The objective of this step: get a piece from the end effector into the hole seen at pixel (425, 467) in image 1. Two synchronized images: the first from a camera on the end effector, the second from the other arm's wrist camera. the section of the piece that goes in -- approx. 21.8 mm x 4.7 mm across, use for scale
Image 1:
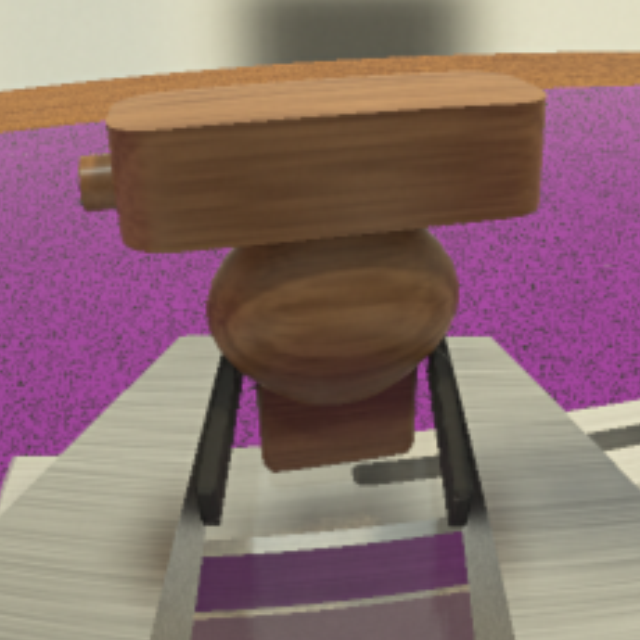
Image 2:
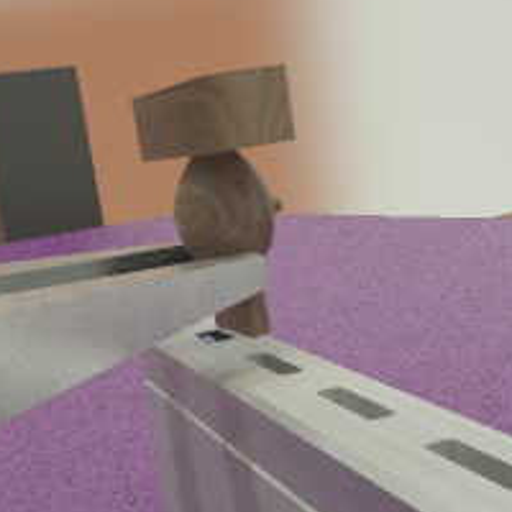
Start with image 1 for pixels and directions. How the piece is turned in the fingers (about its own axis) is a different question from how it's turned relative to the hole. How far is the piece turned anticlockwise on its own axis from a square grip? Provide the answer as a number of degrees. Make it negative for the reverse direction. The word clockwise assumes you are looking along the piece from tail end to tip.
11
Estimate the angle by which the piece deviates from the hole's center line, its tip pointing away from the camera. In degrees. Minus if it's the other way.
1
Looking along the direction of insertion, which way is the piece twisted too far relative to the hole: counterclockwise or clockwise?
counterclockwise
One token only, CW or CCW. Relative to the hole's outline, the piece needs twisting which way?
CW
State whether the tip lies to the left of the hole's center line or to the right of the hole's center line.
left
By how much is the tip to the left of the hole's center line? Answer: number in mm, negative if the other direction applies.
12.9
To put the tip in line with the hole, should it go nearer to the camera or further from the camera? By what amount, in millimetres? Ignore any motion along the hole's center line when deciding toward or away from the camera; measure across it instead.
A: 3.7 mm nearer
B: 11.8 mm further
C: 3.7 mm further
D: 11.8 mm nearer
C
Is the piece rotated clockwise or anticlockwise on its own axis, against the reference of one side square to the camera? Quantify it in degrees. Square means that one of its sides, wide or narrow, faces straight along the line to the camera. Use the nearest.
11° anticlockwise
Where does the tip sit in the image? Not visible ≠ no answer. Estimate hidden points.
(338, 454)
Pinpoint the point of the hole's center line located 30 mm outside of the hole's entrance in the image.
(437, 290)
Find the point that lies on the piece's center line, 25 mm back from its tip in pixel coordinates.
(335, 301)
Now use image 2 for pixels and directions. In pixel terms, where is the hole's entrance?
(272, 363)
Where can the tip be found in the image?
(242, 329)
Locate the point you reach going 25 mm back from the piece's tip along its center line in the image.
(223, 215)
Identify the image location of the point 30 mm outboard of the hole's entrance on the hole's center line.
(252, 217)
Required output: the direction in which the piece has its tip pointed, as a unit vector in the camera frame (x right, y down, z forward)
[0.16, 0.95, 0.28]
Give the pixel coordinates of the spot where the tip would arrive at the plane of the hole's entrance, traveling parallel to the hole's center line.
(245, 353)
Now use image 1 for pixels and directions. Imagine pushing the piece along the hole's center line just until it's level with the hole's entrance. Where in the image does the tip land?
(338, 481)
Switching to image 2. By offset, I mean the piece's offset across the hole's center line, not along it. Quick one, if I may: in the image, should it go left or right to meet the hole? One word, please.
right
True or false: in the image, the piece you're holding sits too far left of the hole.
True
